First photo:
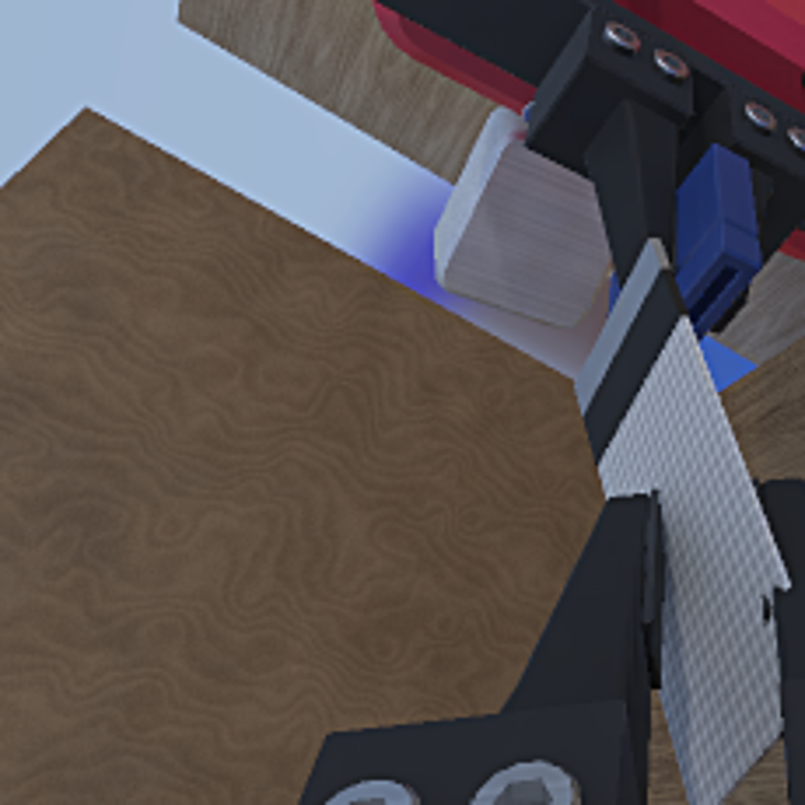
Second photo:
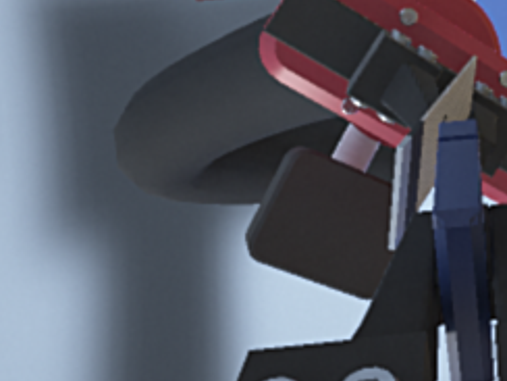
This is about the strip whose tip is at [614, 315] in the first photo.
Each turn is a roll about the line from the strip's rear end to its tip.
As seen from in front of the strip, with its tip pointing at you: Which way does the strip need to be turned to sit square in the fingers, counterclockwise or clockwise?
clockwise
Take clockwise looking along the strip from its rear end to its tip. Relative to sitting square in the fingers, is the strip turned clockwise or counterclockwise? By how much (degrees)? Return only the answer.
clockwise, 28.8 deg
